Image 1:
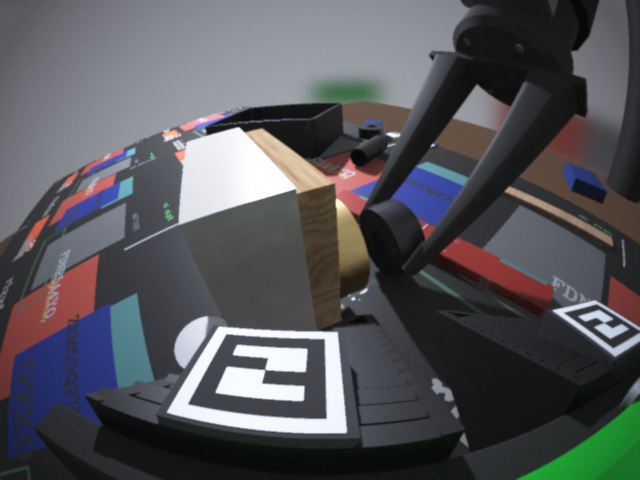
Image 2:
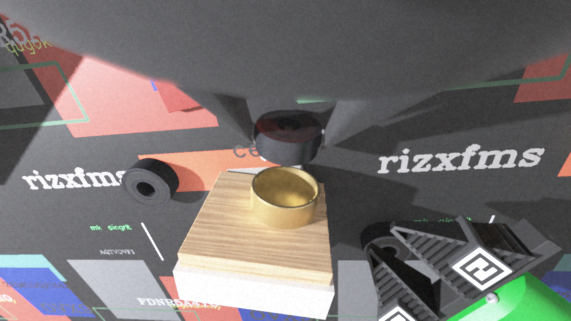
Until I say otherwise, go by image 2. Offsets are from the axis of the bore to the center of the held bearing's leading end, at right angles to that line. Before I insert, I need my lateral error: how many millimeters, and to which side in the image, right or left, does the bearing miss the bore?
2 mm, left

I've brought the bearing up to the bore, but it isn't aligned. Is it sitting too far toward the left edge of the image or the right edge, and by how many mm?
The left edge, 2 mm

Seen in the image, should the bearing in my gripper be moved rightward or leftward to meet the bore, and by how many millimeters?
Rightward, 2 mm

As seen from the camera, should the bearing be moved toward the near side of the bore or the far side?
near

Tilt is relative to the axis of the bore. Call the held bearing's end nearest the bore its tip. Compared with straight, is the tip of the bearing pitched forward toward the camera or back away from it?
The tip is pitched back away from the camera.

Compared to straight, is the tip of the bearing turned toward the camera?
No

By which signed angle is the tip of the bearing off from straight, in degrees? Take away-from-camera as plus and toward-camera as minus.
+5°
